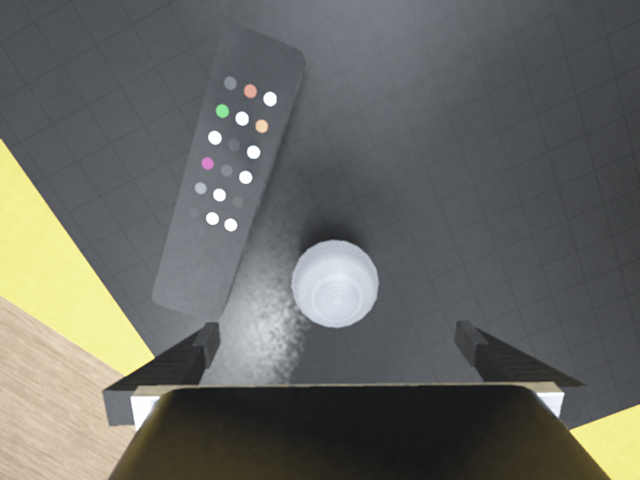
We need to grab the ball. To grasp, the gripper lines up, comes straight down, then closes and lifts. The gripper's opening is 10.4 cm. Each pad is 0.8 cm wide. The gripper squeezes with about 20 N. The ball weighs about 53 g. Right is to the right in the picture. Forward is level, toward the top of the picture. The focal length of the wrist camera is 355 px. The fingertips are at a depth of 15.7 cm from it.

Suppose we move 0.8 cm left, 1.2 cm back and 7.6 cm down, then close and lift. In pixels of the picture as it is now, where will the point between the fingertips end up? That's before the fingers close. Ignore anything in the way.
(318, 287)

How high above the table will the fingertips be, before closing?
2.5 cm

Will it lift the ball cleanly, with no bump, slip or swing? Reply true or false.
true

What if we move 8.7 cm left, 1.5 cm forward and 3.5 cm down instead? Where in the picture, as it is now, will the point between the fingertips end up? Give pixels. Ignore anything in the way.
(168, 272)

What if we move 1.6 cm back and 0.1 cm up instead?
(337, 365)

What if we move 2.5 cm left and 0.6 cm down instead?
(283, 325)
